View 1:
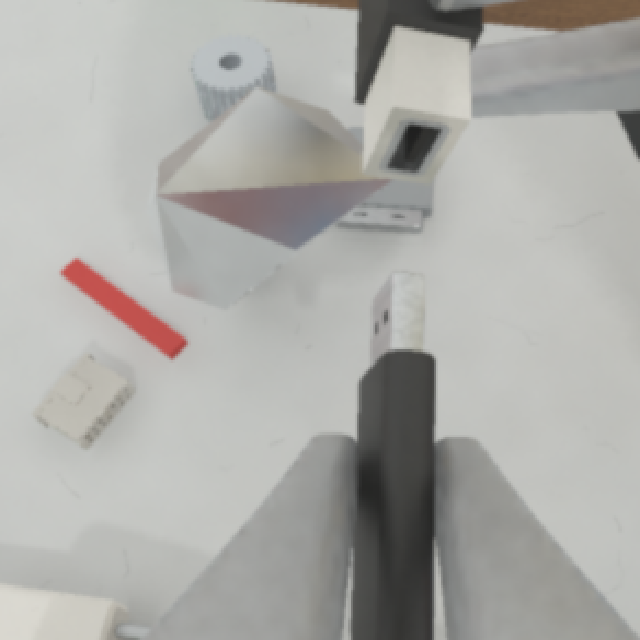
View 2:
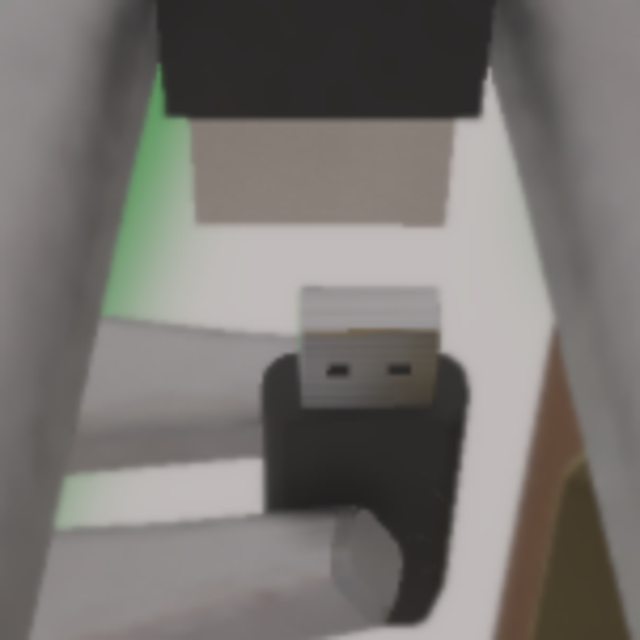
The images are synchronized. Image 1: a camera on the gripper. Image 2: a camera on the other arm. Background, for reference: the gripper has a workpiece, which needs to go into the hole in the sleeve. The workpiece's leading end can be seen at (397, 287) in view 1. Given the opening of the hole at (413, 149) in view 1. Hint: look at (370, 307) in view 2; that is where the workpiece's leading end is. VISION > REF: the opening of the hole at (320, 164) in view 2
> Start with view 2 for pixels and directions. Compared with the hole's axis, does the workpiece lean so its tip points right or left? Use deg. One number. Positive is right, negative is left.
0

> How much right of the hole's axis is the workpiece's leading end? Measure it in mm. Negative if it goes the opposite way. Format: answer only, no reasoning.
4.4

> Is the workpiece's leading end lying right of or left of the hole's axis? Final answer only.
Right

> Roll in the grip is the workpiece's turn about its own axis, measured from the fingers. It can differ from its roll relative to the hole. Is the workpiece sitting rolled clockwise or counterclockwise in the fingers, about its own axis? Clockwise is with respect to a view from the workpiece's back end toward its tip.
Clockwise

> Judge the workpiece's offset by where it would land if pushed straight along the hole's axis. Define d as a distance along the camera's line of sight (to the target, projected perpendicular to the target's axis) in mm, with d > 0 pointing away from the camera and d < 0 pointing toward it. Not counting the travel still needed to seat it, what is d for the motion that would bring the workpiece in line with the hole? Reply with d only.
-1.0
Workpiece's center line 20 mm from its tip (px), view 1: (394, 424)
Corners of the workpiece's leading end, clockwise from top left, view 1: (393, 269), (425, 273), (400, 303), (371, 299)
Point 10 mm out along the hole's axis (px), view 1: (412, 210)
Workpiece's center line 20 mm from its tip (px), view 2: (363, 432)
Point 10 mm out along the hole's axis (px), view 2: (319, 243)
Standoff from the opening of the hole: 20.2 mm
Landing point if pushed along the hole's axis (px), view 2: (378, 156)
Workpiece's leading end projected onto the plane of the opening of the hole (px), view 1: (399, 163)

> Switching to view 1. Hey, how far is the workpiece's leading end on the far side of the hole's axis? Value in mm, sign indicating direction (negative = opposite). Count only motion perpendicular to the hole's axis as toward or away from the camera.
4.1
